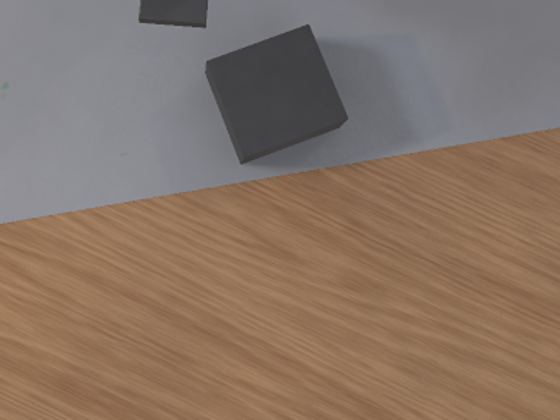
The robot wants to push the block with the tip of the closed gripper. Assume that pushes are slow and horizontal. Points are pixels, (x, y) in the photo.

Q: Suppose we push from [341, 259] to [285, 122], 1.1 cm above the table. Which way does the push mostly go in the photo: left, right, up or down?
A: up

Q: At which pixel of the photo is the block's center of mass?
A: [274, 95]

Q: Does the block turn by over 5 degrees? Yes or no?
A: No
